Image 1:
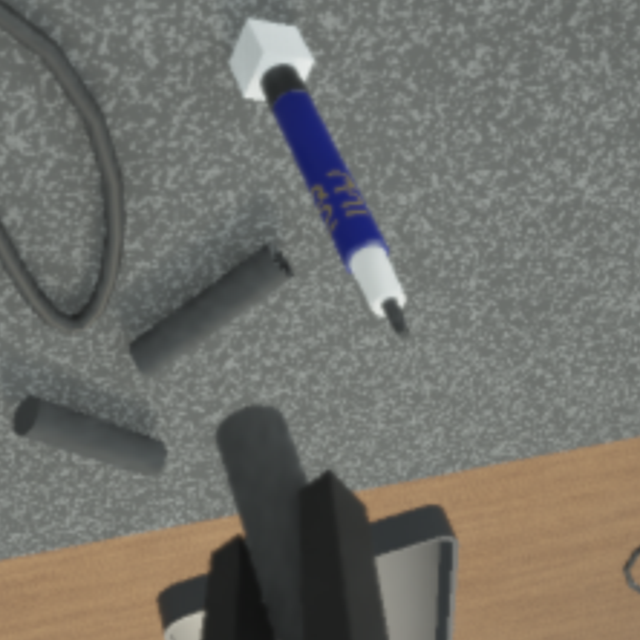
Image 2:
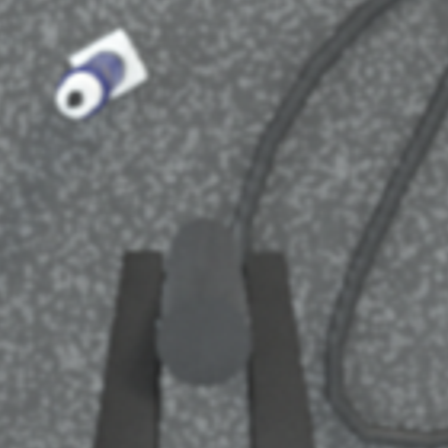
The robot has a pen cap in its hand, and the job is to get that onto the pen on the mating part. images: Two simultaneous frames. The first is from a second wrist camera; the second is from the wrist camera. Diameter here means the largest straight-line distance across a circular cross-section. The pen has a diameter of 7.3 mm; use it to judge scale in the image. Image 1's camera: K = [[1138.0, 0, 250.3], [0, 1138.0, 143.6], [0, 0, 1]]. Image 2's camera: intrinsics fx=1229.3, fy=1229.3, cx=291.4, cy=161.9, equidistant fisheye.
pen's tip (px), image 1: [404, 334]
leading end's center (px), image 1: [249, 427]
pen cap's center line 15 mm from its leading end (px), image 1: [275, 503]
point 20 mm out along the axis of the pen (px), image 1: [447, 421]
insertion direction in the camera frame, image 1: [-0.27, -0.63, 0.73]
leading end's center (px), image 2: [204, 252]
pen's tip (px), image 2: [70, 103]
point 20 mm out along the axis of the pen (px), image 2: [57, 115]
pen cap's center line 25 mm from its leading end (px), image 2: [204, 289]
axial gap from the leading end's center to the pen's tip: 14 mm
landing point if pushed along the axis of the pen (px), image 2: [204, 235]
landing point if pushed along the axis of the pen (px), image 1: [228, 362]
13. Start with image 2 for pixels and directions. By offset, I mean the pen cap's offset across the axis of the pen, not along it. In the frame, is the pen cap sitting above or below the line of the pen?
Below
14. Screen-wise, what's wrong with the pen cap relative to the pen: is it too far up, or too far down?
It's too far down on the screen.
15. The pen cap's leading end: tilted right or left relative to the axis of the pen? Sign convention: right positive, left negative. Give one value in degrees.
0
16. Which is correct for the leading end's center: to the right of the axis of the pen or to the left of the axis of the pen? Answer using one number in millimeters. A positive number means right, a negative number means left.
24
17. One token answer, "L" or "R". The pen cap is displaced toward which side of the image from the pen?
R
